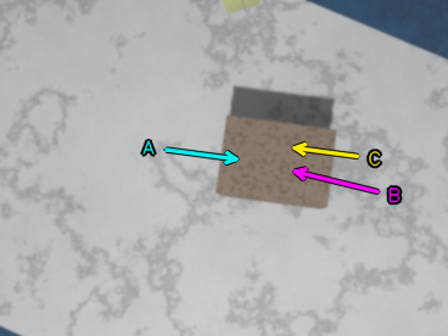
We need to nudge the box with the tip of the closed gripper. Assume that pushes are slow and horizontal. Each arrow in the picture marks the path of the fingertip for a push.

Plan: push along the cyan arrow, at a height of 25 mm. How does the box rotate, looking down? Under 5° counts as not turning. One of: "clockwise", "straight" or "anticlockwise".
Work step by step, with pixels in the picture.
The push goes from (166, 149) to (236, 159).
In the picture, it goes mostly right.
The center of mass is at (275, 164).
The push's line passes through the center of mass.
Pushing right, through the center of mass, slides it with almost no turn.
Answer: straight
